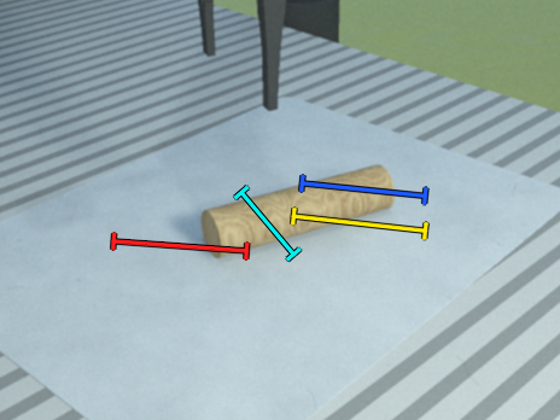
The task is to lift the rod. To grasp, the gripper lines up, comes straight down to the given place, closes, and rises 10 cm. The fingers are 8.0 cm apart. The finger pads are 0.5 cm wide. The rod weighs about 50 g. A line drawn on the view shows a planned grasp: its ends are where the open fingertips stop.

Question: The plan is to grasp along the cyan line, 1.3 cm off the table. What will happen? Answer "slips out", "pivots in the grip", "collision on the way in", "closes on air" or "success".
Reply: success
